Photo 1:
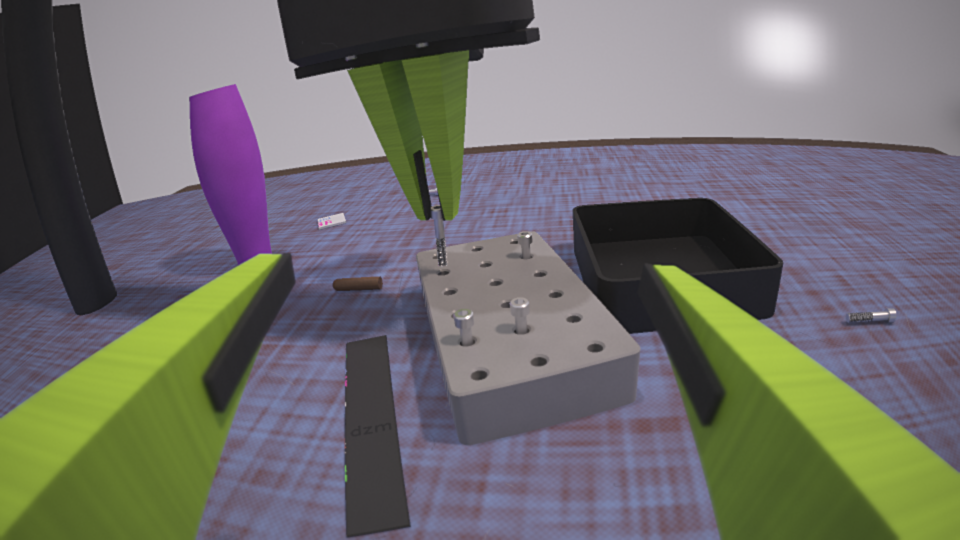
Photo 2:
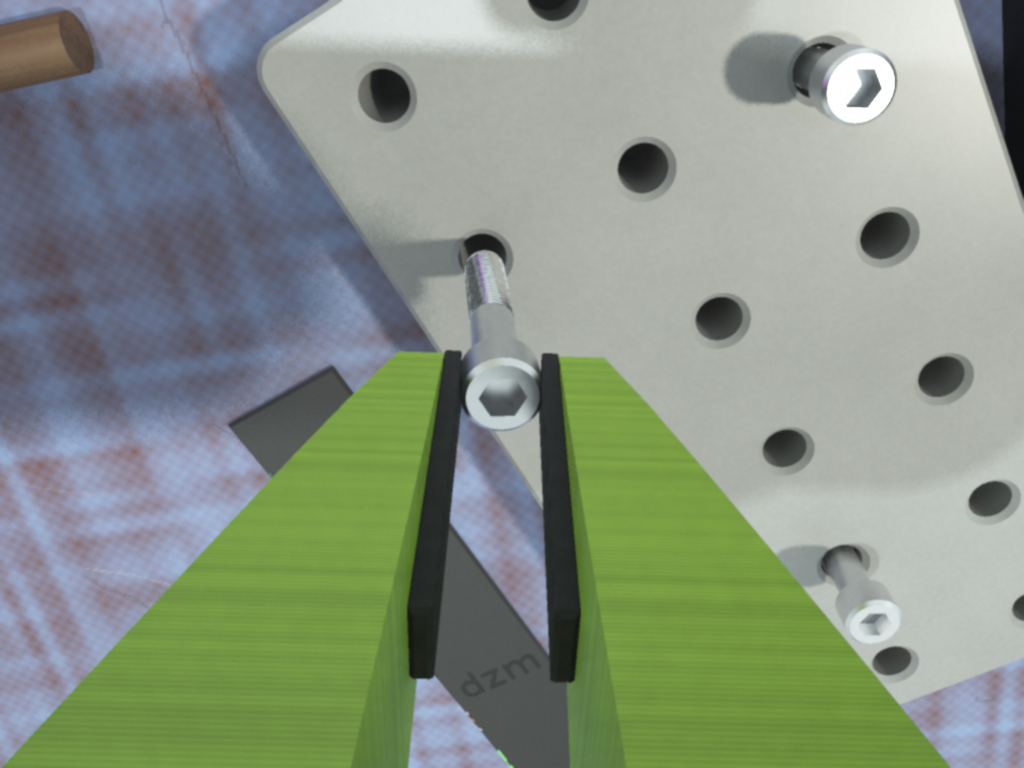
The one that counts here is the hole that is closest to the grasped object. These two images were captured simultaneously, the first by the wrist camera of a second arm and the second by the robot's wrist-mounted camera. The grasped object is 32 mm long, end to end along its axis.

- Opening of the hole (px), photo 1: [443, 272]
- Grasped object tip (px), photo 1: [442, 264]
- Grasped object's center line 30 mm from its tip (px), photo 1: [437, 211]
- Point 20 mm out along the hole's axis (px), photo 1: [437, 237]
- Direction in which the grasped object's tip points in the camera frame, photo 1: [0.05, 0.87, 0.50]
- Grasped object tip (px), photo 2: [484, 268]
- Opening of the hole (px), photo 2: [482, 259]
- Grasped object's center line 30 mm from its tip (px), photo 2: [501, 387]
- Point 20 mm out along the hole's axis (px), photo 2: [476, 318]
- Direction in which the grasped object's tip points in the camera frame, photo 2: [-0.08, -0.48, 0.87]
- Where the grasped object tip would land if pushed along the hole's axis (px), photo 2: [485, 257]
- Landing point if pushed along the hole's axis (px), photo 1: [444, 272]
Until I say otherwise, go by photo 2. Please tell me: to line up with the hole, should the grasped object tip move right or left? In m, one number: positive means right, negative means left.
-0.0004
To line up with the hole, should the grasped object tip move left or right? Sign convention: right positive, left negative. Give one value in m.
-0.0004
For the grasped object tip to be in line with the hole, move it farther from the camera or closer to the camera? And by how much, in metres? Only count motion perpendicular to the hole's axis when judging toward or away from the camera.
Farther, 0.0003 m
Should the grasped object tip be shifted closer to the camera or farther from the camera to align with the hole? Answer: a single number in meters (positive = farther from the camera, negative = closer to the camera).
0.0003
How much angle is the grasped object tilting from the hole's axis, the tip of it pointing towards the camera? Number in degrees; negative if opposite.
2
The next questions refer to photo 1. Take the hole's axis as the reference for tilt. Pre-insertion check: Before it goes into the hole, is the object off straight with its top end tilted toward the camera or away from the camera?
Its top end is tilted 4° toward the camera.
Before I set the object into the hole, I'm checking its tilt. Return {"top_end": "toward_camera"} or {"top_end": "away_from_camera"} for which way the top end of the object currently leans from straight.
{"top_end": "toward_camera"}
